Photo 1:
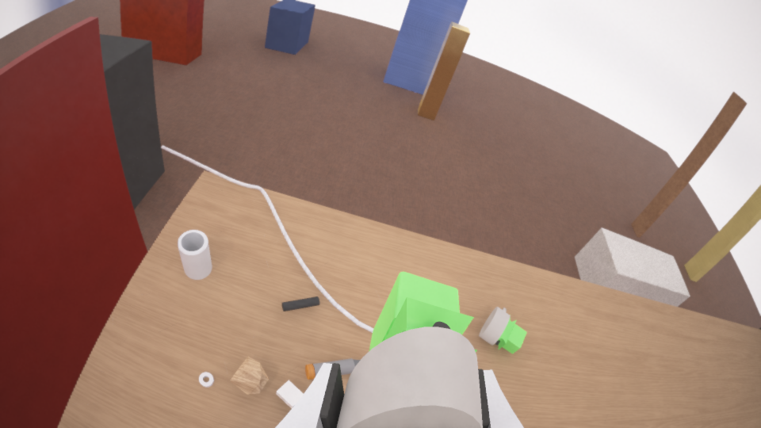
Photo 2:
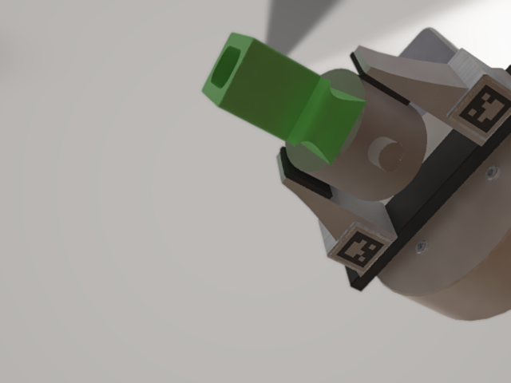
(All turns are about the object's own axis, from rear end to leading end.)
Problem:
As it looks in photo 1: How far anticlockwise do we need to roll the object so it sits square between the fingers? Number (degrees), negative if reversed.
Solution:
19
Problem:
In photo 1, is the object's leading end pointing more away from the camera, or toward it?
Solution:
away
